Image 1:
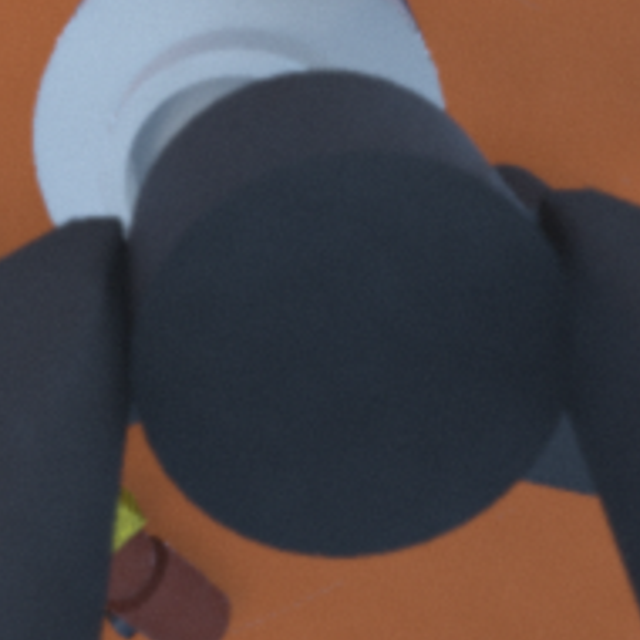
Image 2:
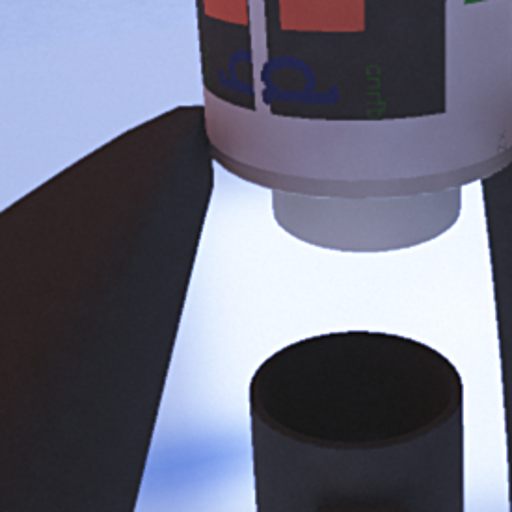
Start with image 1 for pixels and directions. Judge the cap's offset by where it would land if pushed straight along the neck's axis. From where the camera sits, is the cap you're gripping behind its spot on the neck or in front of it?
In front
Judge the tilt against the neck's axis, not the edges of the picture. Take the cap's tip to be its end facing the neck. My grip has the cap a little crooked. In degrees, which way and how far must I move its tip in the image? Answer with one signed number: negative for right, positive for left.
-6°
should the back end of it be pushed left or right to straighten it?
left
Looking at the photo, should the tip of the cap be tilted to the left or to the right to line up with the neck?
To the right.
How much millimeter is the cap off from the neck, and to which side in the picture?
9.3 mm to the right
